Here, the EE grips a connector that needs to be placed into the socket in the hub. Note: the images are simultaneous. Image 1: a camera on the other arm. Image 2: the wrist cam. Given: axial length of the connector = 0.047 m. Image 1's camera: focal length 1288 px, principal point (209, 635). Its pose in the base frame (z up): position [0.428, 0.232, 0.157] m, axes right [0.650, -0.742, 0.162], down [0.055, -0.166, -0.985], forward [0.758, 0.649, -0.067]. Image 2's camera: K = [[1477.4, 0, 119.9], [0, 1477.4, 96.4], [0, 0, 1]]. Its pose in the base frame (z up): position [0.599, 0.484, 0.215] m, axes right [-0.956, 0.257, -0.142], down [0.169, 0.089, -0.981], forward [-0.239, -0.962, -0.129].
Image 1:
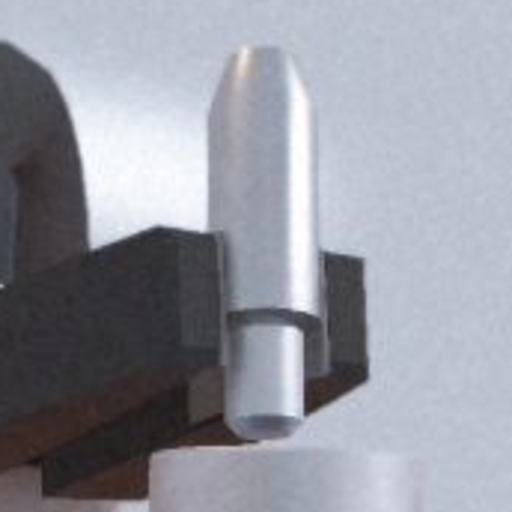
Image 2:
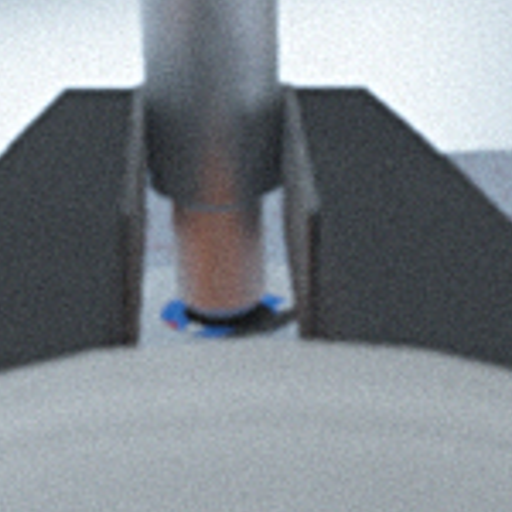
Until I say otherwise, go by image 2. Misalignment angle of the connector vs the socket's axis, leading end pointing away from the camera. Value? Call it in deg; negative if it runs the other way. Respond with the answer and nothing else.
6
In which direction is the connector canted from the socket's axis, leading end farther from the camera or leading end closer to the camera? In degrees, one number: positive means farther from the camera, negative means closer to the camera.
6
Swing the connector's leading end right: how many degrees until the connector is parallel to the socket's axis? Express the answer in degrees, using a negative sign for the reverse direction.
-1
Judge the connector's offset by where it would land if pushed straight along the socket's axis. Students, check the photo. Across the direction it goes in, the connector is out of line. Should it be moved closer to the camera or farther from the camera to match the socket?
Farther
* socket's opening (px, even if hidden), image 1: (281, 458)
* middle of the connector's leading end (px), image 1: (264, 434)
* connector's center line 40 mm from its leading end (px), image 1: (262, 120)
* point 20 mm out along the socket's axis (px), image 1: (285, 291)
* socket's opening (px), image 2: (228, 313)
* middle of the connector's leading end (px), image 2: (221, 301)
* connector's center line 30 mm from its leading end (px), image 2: (209, 32)
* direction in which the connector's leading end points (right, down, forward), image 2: [0.06, 0.95, 0.31]
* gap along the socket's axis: 3 mm
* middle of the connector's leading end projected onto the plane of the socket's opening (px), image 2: (222, 329)
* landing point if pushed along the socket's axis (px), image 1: (264, 461)
